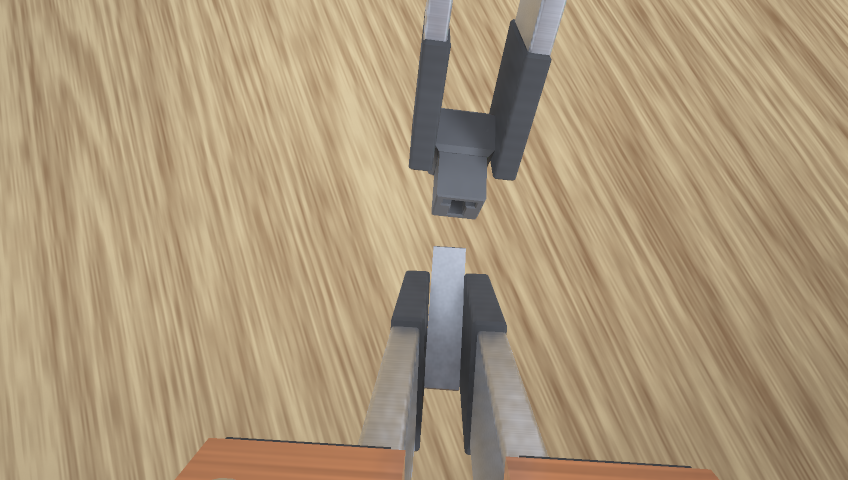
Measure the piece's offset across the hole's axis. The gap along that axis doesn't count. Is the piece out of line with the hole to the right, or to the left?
left
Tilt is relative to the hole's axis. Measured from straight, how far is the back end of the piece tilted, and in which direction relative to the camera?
3°, away from the camera
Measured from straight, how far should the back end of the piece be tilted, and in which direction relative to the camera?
3°, toward the camera
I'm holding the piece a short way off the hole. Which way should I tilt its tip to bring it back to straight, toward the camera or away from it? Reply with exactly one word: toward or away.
away
